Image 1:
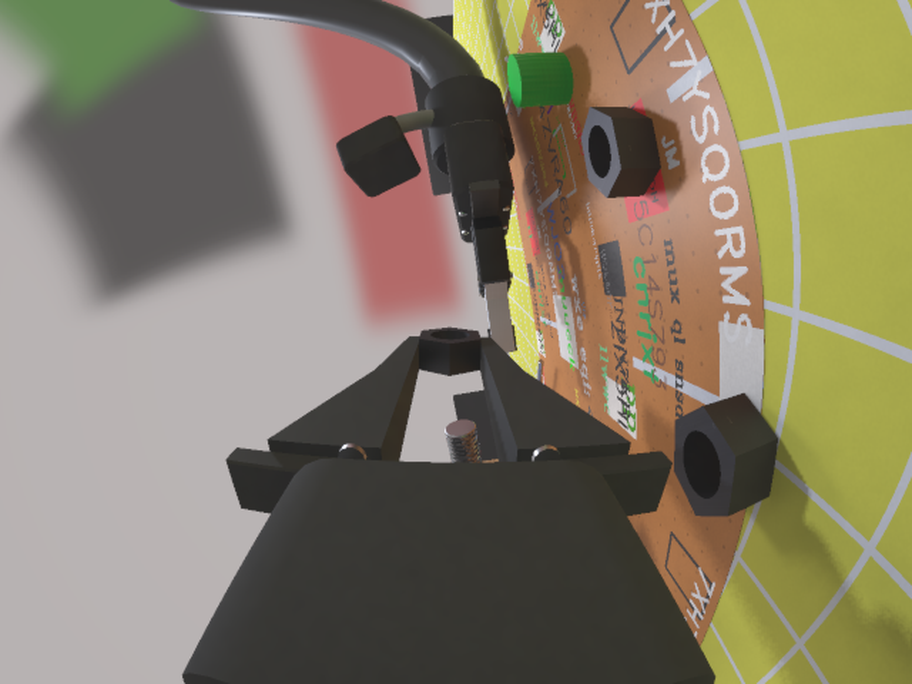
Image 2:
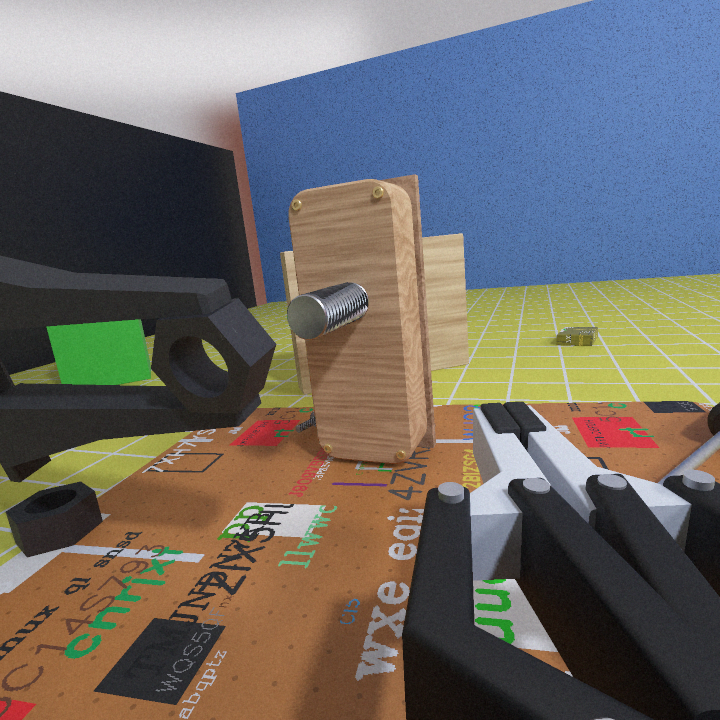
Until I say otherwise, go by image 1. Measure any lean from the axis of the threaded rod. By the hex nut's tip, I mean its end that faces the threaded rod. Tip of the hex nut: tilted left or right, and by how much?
Left by 11°

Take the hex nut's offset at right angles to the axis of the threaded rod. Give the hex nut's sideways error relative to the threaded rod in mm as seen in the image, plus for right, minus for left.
+0.8 mm

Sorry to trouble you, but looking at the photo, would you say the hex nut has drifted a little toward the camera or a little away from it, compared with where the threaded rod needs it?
toward

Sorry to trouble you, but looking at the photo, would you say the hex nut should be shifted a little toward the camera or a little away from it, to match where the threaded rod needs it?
away

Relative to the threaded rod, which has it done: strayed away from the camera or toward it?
toward

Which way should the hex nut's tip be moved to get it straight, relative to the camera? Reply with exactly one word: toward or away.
away

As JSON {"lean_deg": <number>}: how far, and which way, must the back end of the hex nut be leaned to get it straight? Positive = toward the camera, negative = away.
{"lean_deg": 3}
